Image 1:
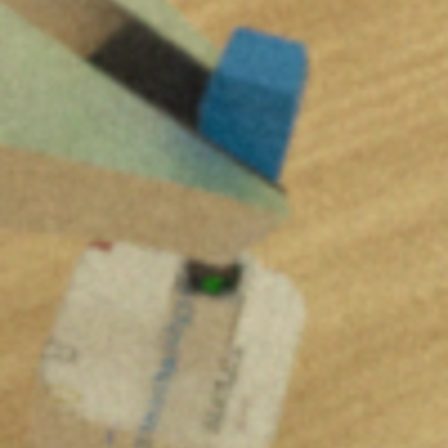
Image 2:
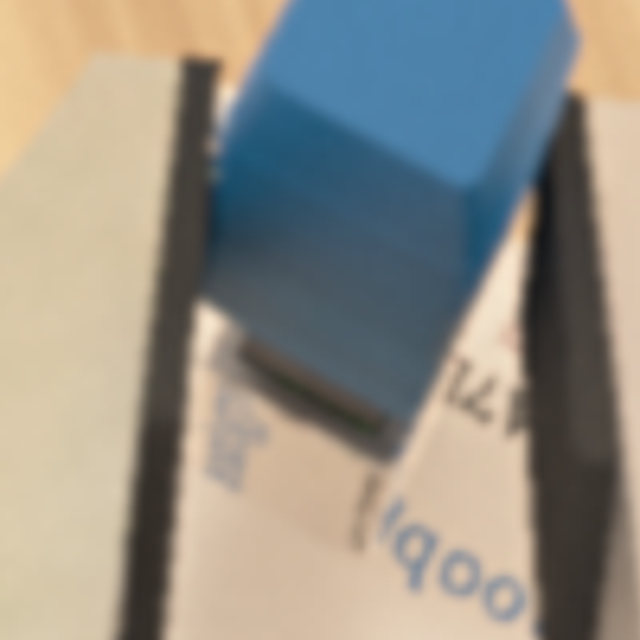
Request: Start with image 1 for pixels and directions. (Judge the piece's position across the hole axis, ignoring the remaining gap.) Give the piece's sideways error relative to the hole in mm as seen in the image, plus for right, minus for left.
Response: -0.8 mm

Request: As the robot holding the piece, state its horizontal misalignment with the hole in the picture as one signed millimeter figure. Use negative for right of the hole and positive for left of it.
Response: +0.8 mm
